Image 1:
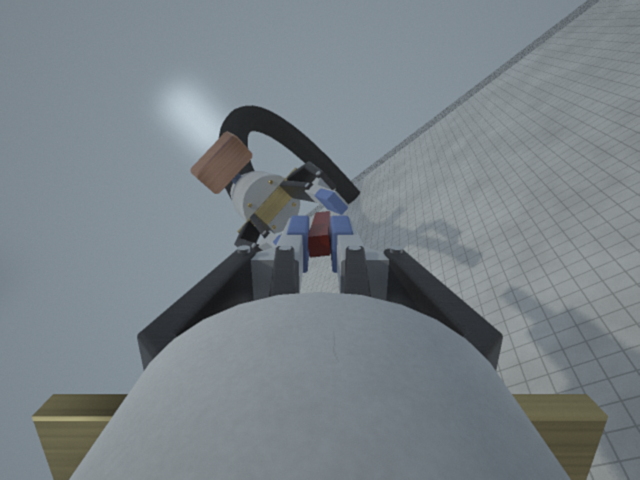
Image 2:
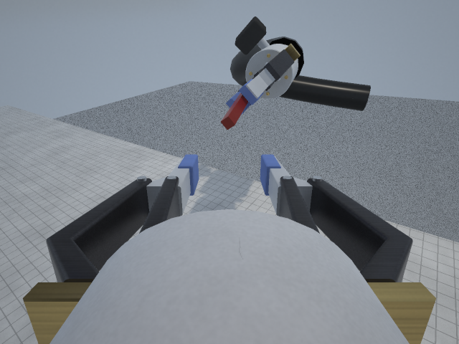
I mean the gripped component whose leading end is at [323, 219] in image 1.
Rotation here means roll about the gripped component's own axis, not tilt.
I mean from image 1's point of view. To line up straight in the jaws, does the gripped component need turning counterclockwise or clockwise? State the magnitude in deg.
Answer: 7° clockwise
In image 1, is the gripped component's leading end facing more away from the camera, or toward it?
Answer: away
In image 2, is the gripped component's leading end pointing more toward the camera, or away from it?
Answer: toward
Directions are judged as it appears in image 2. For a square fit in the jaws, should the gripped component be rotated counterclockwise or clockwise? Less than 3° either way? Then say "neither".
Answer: counterclockwise
